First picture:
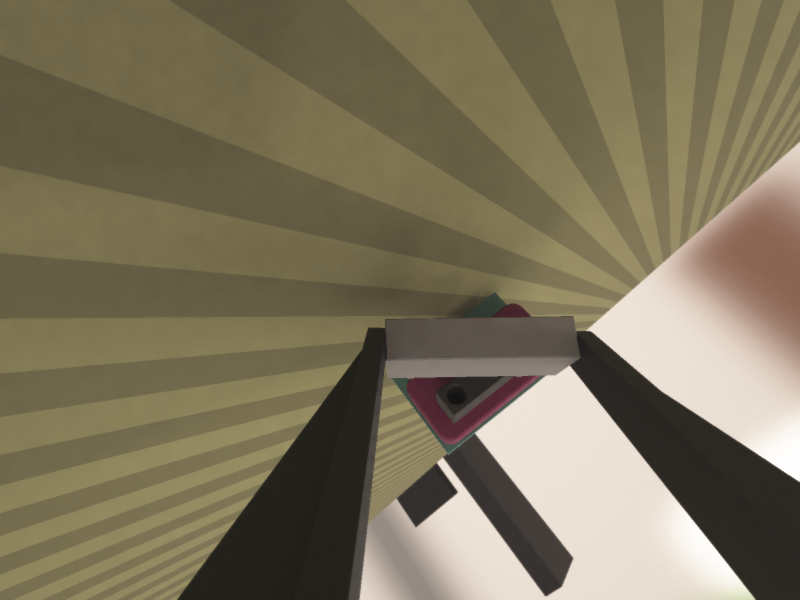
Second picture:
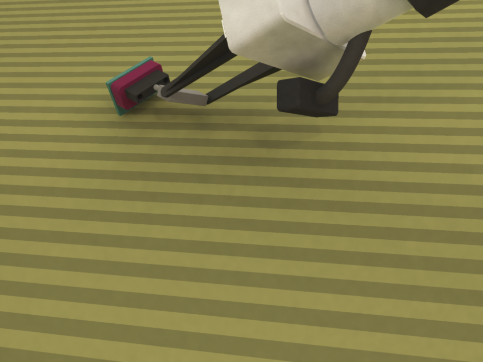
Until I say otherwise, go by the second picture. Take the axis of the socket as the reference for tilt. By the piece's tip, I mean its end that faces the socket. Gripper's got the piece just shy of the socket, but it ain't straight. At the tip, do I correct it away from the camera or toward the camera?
Toward

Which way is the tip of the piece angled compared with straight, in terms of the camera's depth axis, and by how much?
Away from the camera, 6°

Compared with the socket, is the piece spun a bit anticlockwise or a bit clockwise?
clockwise

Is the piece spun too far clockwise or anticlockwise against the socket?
clockwise

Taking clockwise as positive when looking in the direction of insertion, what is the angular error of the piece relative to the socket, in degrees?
35°

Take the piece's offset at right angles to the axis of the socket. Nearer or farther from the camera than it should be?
farther

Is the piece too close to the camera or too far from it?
Too far

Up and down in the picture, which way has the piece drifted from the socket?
Up

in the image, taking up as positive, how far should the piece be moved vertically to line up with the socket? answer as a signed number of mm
-7 mm

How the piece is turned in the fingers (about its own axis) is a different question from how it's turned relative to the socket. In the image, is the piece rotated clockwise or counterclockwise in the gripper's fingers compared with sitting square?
counterclockwise

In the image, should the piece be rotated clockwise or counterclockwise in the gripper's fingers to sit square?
clockwise

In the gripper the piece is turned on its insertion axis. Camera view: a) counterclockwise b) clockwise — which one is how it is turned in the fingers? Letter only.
a
